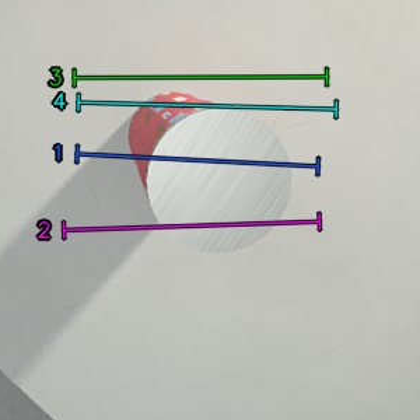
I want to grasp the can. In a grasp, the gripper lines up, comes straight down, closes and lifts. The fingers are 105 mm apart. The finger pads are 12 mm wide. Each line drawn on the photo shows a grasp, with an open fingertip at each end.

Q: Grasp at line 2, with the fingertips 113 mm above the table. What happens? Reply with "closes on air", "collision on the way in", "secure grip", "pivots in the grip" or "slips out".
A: slips out
